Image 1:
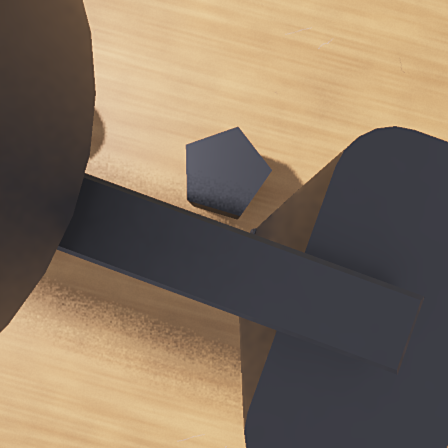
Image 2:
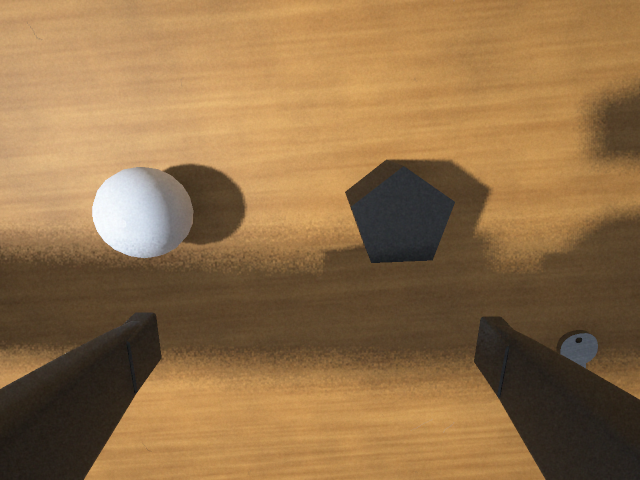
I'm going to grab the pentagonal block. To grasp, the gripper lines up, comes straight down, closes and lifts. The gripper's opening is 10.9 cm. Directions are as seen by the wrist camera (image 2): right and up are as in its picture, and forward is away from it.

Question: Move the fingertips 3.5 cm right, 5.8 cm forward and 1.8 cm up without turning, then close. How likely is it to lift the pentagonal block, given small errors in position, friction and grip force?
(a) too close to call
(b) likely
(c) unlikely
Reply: c
